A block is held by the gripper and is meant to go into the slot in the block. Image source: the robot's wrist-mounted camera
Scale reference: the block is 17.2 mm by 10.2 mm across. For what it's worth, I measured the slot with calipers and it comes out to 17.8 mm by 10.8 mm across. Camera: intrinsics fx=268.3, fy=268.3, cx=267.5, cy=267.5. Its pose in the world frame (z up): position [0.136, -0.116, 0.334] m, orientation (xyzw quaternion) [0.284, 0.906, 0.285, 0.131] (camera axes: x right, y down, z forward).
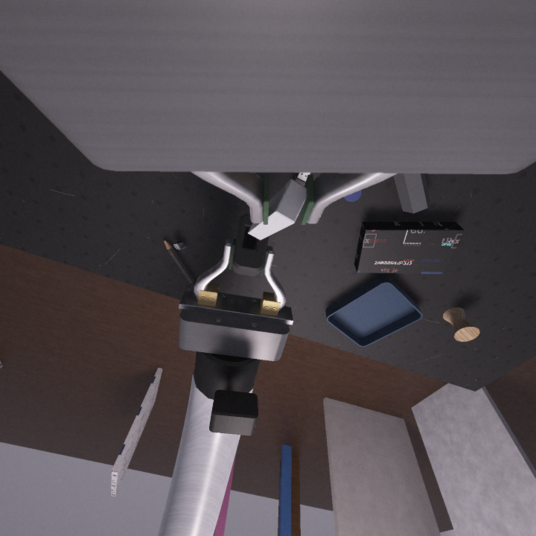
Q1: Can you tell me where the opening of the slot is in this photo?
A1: (250, 237)

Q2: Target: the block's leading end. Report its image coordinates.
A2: (259, 226)

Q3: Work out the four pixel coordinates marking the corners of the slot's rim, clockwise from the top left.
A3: (246, 225), (259, 228), (255, 249), (242, 246)

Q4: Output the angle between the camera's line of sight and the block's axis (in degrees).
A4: 15°

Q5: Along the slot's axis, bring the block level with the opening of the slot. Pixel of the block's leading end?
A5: (255, 236)

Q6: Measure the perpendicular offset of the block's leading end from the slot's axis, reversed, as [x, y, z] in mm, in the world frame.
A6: [3.0, -1.7, 1.4]

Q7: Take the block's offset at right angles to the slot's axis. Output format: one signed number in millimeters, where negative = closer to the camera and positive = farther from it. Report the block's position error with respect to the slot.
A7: 2.2

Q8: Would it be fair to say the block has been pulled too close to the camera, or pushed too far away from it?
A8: pushed

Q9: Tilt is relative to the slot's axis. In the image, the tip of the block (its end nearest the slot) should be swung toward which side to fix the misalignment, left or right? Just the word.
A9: right

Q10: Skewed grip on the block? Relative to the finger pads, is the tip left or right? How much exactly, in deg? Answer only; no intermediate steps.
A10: left, 13°

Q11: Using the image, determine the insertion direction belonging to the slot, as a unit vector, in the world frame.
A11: [0.57, 0.44, -0.69]

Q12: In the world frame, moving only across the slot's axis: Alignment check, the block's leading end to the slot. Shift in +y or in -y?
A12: -y

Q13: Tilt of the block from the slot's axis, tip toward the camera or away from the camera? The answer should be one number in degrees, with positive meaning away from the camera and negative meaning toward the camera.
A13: 6

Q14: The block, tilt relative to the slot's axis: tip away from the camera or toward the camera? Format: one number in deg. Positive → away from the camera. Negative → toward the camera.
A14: 6

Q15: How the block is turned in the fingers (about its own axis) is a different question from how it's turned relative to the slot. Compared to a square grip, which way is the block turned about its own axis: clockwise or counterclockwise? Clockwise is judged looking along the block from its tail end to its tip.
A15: clockwise

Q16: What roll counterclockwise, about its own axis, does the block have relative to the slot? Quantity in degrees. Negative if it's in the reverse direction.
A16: -17

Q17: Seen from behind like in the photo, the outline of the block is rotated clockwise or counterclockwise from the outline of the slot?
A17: clockwise
